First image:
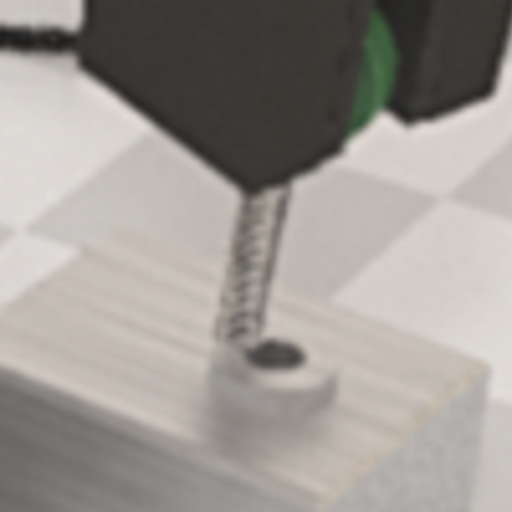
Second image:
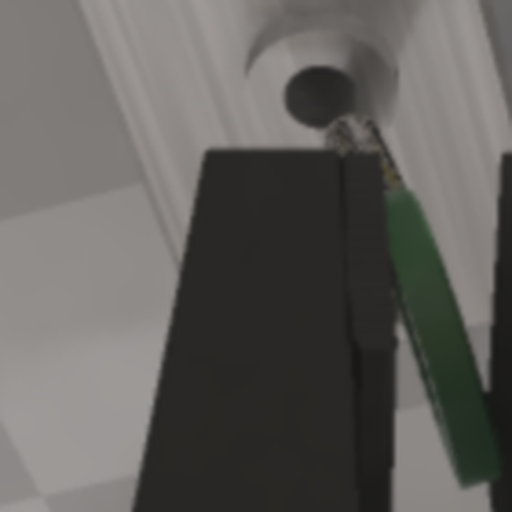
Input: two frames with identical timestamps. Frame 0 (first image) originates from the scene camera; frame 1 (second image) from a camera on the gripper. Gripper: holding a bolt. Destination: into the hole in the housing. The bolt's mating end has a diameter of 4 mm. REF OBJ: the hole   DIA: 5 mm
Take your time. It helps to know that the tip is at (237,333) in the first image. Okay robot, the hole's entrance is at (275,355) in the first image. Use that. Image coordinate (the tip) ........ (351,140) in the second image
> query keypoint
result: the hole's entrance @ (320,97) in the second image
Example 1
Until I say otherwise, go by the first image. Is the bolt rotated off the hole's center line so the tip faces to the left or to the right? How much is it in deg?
4 degrees left
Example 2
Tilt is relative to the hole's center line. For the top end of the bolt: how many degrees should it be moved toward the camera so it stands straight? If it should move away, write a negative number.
-15°
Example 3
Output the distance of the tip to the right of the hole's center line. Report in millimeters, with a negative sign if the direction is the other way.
-3.2
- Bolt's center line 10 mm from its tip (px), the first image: (254,247)
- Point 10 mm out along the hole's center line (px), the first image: (286,247)
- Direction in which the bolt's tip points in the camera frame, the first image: [-0.03, 0.67, 0.74]
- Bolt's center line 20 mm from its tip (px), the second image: (400,255)
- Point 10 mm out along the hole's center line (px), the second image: (317,181)
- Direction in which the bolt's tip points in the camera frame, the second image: [-0.11, -0.39, 0.91]
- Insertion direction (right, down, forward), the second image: [0.03, -0.60, 0.80]
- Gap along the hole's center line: 1.6 mm
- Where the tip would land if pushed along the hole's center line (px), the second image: (351,128)
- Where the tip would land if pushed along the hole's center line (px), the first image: (235,350)
